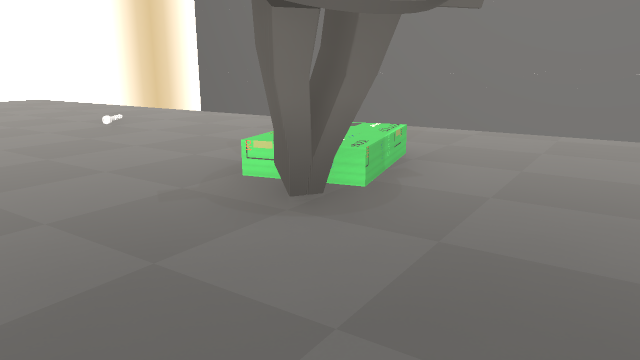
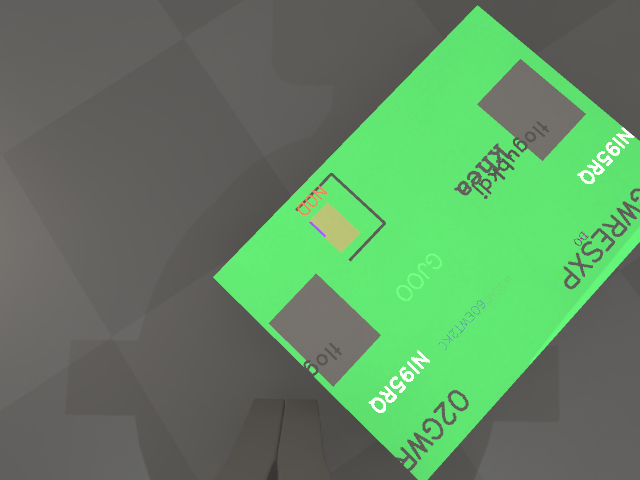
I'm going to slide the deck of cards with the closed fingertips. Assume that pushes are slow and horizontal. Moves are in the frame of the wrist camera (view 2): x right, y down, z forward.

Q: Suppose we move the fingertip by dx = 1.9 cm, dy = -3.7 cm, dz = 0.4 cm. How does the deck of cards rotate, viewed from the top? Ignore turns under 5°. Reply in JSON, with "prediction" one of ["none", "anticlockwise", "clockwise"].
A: {"prediction": "clockwise"}
